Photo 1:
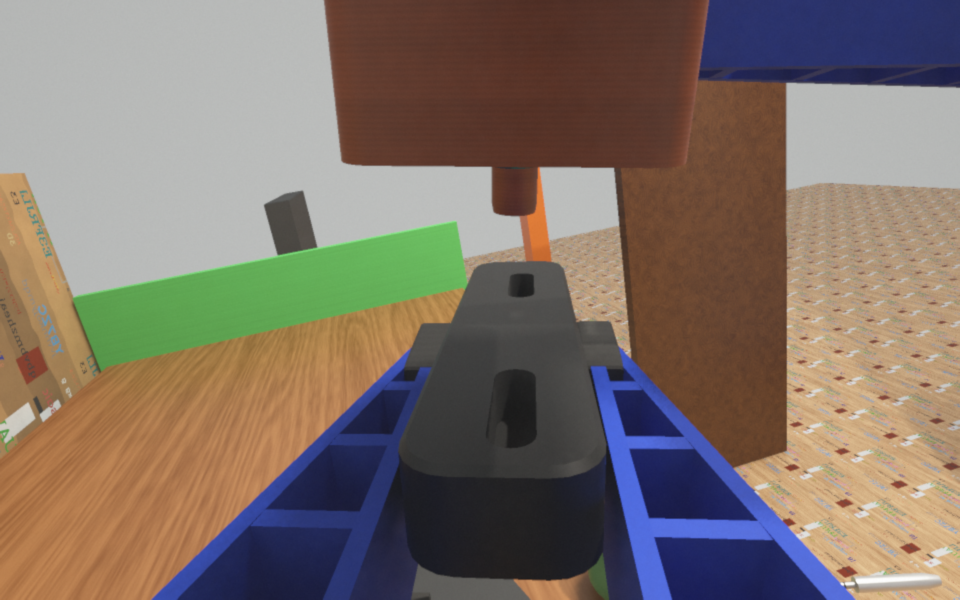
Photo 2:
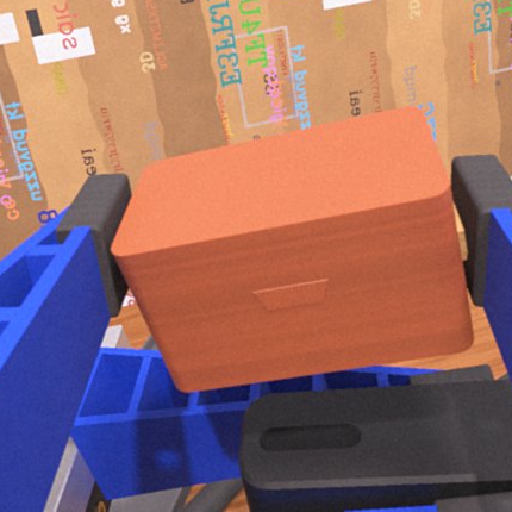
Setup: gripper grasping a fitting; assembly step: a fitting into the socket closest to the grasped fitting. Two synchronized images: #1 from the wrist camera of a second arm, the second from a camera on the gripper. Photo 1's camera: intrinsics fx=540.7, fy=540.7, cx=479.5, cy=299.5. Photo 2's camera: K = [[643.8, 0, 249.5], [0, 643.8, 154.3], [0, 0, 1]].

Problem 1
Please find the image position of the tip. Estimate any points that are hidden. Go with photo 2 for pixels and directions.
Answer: (326, 343)
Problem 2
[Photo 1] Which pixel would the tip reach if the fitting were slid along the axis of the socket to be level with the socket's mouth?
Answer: (520, 382)
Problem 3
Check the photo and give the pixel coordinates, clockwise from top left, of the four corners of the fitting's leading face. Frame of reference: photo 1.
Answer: (501, 181), (535, 181), (535, 216), (491, 215)
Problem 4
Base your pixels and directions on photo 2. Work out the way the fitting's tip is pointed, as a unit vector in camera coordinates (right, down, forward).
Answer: [0.27, 0.85, 0.46]
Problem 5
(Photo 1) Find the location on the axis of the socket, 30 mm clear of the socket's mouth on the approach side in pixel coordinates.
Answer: (507, 198)
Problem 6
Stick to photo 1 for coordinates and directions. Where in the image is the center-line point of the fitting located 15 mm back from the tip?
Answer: (518, 84)
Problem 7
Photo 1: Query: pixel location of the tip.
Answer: (516, 196)
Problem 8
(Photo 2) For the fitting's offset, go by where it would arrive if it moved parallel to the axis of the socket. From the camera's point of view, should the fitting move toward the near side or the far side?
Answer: Toward the far side.
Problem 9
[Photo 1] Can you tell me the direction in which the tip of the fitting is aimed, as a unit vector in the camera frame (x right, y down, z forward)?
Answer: [0.01, 0.92, 0.40]
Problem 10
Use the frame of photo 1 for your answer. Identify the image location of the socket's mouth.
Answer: (513, 402)
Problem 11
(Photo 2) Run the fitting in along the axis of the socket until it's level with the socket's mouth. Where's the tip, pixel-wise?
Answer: (339, 439)
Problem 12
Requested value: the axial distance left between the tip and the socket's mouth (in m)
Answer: 0.0294
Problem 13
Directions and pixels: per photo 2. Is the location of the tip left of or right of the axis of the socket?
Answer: Right
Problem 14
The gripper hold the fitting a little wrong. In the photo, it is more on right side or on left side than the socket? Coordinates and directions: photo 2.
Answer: Right side
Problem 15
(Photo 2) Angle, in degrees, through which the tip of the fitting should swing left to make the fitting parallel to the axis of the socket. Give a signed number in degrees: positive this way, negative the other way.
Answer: 7
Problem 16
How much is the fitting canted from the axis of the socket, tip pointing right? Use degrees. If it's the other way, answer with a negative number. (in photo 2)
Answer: 7
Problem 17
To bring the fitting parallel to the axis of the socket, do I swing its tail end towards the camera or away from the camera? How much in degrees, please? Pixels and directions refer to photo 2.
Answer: 2° away
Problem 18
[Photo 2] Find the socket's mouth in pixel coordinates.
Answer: (309, 437)
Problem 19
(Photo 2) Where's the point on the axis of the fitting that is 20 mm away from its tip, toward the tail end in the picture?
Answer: (304, 272)
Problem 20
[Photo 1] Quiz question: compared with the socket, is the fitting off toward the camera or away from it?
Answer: Away from it
